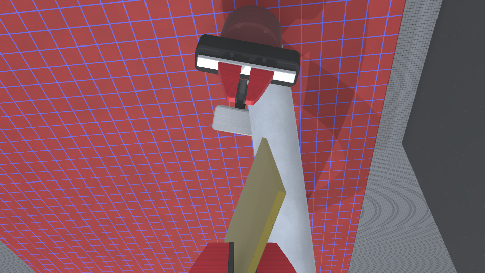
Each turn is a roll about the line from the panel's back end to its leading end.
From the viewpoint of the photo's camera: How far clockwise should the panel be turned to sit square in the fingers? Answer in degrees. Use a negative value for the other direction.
-20
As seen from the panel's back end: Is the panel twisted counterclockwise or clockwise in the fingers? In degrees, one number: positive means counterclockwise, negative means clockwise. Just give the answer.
-20
